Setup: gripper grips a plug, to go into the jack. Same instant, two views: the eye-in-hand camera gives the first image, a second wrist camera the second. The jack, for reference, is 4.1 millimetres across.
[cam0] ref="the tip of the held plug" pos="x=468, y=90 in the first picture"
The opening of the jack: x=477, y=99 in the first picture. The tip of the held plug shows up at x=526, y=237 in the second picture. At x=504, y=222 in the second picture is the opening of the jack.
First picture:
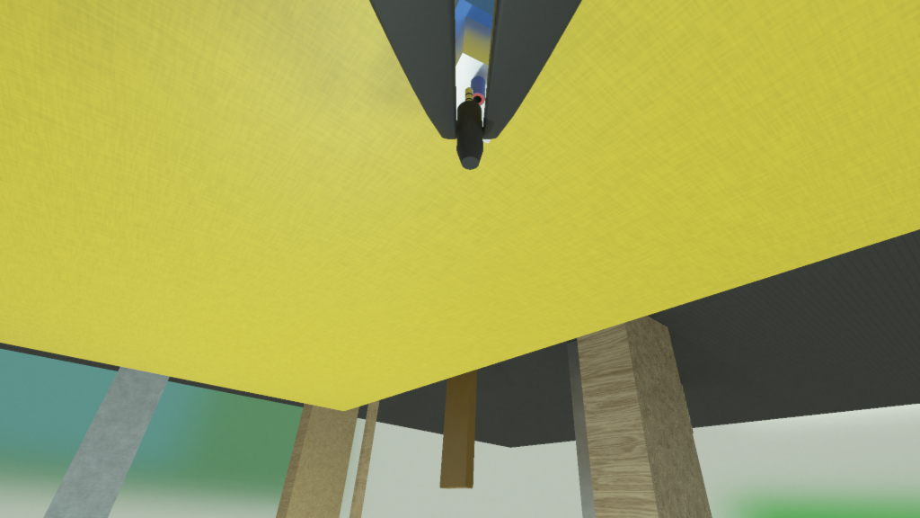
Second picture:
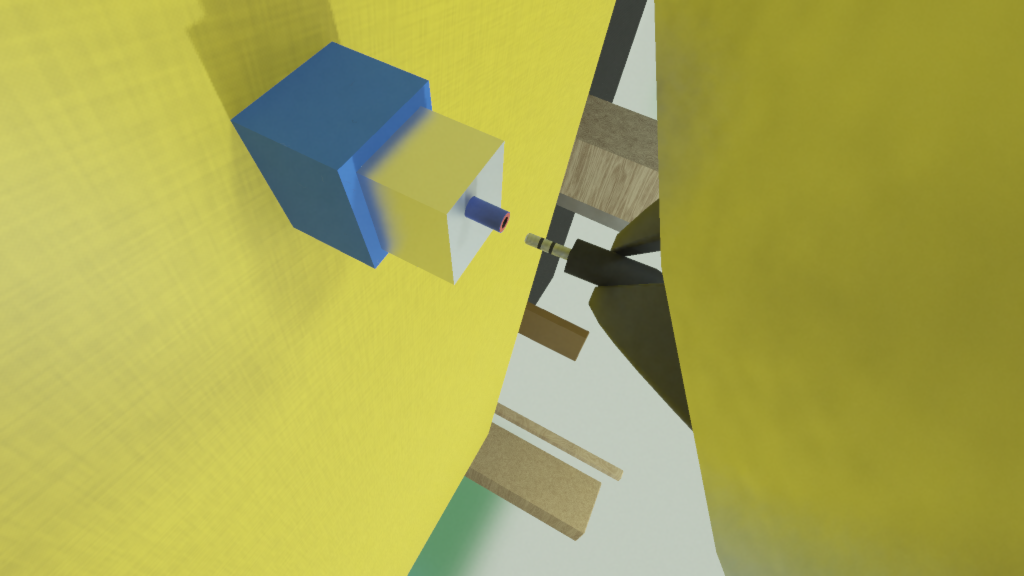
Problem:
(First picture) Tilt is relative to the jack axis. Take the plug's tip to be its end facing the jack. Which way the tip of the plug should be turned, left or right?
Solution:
It should be turned to the right.
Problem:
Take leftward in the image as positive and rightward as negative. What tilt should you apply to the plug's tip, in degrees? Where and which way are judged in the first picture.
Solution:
-3°
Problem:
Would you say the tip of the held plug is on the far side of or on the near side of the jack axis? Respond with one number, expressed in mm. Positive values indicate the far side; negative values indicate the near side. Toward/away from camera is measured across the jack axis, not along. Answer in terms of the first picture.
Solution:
-13
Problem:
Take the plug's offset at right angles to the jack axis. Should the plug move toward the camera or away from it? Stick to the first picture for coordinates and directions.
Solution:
away
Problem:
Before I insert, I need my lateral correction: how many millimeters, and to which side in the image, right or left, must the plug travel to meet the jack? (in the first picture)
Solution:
4 mm, right
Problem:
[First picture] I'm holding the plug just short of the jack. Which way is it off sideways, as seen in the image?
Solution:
Left.
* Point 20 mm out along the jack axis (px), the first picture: x=475, y=127
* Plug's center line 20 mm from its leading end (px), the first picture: x=469, y=120
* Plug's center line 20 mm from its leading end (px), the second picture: x=590, y=263
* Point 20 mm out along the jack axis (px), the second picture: x=560, y=247
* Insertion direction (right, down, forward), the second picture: [-0.88, -0.43, 0.19]
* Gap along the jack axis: 11 mm
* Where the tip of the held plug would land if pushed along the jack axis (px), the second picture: x=491, y=222
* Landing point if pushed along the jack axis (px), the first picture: x=470, y=74
